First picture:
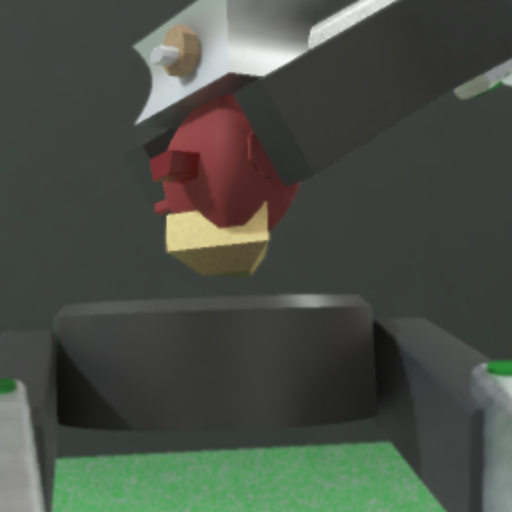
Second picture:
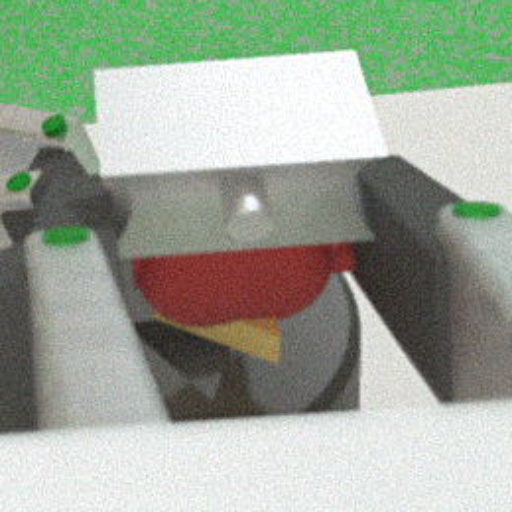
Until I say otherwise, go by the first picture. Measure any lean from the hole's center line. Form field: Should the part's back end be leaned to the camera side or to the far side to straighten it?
The back end should be leaned 4.5° to the camera side.
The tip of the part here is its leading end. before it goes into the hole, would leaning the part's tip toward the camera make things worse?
yes
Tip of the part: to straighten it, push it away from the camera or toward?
Away
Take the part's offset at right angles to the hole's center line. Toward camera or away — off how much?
5.1 mm away from the camera.
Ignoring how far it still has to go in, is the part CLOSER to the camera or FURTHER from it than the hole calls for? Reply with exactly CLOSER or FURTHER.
FURTHER
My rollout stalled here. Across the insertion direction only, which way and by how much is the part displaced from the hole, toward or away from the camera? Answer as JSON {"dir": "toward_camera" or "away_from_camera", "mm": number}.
{"dir": "away_from_camera", "mm": 5.1}
